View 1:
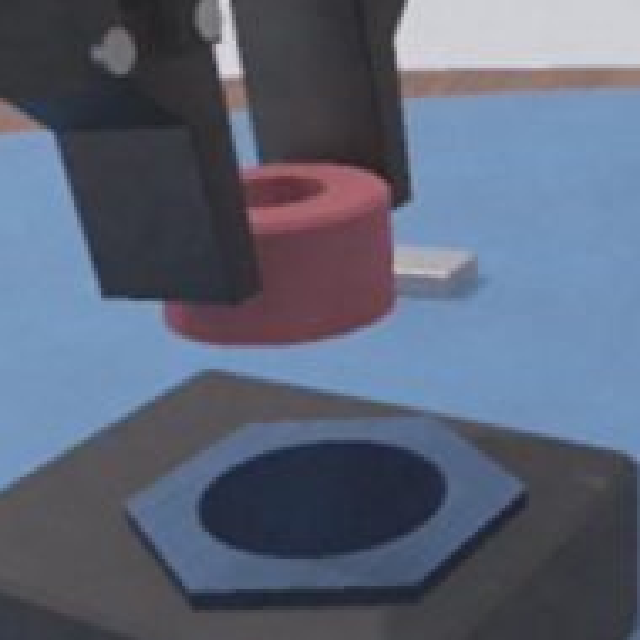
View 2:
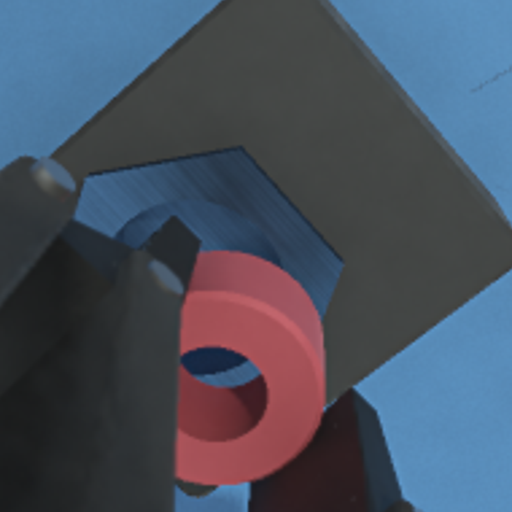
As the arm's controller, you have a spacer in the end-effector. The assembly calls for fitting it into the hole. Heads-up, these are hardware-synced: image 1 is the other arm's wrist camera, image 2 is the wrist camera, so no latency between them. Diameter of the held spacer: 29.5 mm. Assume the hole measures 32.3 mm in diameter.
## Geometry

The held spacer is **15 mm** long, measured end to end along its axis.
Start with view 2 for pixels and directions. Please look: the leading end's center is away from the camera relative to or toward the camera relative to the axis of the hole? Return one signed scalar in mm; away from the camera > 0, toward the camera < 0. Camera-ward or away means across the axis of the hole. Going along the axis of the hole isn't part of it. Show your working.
View 2: leading end at [223, 343], hole at [192, 290]
View 1: leading end at [279, 305], hole at [321, 495]
Let g be the gap along the axis, d the offset away from view 2's camera, and s the offset to the right in view 2
s ≈ 7.1 mm
In view 2 it looks 6.0 mm out along the axis: 0.39 g + 0.92 d - 0.05 s = 6.0
In view 1 it looks 24.1 mm out along the axis: 0.89 g - 0.05 d + 0.45 s = 24.1
Solving: g = 23.3 mm, d = -3.0 mm
So: -3.0

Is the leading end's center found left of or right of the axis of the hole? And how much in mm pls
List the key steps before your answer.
Leading end at [223, 343], hole at [192, 290]
Gap along the axis ≈ 23.3 mm
Pushed straight in, it lands at [236, 285]
Its miss has a component of 41.6 px right
Scale that way ≈ 5.87 px/mm
Offset = 41.6 / 5.87 = 7.1 mm
So: right, 7.1 mm

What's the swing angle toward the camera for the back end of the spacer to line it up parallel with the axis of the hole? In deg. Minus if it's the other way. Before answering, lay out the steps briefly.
Leading end at [223, 343]
10 mm back along its center line: [217, 377]
If it were straight, that would be at [216, 375]
The difference has a component of 2.0 px away from the camera
At about 6.56 px/mm, that's 2.0 / 6.56 = 0.3 mm
Its back end leans asin(0.3 / 10) = 2° that way, so its leading end points toward the camera
So: 2

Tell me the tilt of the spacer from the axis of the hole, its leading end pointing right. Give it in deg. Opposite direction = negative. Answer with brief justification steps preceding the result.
Leading end at [223, 343]
10 mm back along its center line: [217, 377]
If it were straight, that would be at [216, 375]
The difference has a component of 1.6 px right
At about 7.28 px/mm, that's 1.6 / 7.28 = 0.2 mm
Its back end leans asin(0.2 / 10) = 1° that way, so its leading end points left
So: -1
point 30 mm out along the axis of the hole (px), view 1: [294, 272]
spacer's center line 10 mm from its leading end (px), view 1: [272, 229]
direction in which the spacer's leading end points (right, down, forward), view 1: [0.12, 0.87, 0.47]
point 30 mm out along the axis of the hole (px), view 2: [164, 370]
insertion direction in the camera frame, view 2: [0.06, -0.29, 0.95]
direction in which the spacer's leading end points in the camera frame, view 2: [0.04, -0.33, 0.94]
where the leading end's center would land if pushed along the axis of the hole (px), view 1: [300, 471]

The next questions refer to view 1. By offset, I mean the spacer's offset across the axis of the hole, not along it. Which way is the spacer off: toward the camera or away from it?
Away from the camera, 7.4 mm.

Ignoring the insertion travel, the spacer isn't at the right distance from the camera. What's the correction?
Bring it closer to the camera.

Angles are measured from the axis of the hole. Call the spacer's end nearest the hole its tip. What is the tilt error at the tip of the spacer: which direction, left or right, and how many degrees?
Left, 2°

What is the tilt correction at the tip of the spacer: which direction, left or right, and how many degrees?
Right, 2°
